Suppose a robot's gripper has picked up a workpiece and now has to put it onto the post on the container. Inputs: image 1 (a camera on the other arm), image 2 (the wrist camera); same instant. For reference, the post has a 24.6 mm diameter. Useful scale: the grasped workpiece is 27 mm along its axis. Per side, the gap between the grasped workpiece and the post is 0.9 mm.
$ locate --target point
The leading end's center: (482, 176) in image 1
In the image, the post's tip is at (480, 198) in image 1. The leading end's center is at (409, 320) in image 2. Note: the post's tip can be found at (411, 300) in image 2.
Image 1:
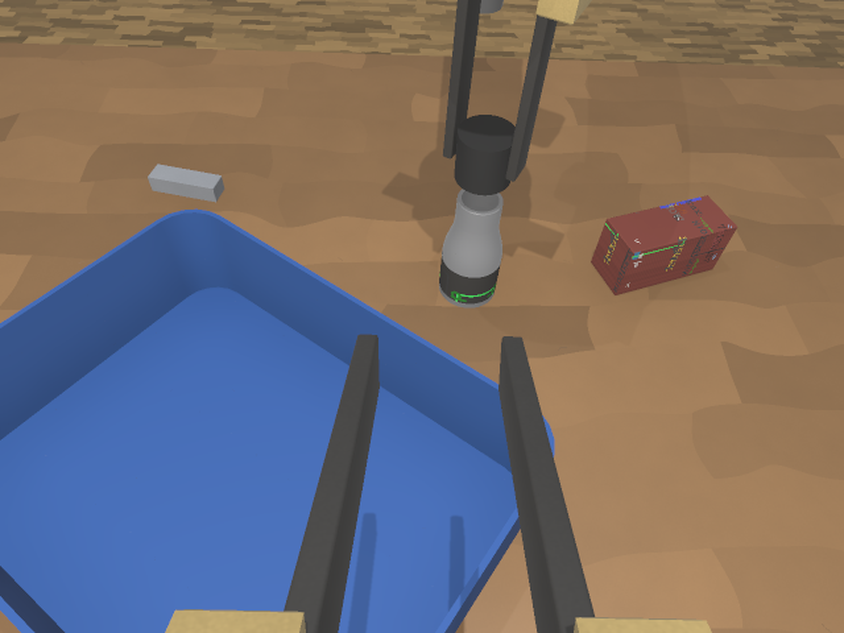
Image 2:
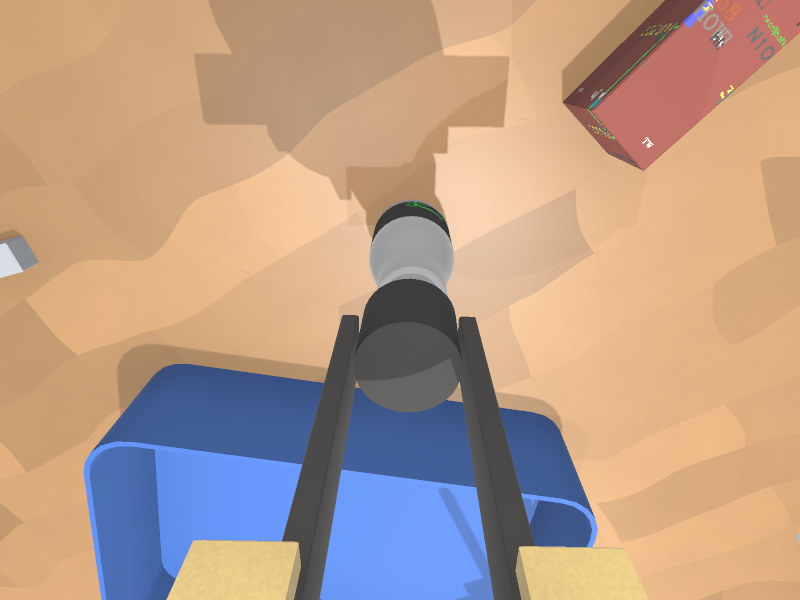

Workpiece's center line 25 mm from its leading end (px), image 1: (487, 135)
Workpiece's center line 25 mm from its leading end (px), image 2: (407, 365)
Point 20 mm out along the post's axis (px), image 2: (411, 328)
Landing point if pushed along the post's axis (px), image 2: (409, 300)
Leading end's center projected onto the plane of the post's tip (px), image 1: (479, 198)
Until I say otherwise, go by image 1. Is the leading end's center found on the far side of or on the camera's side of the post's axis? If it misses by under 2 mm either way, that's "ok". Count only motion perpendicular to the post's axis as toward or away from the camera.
ok
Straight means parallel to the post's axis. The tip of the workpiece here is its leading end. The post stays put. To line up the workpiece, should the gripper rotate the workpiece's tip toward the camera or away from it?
Rotate the tip 2° toward the camera.
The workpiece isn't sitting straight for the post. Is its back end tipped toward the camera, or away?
Toward
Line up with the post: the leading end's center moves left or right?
Right
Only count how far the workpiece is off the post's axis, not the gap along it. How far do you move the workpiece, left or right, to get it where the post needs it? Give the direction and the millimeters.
0.7 mm right
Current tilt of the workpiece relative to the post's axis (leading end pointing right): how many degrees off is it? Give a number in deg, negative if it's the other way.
1
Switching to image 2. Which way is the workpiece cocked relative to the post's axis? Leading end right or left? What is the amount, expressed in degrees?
Right, 1°
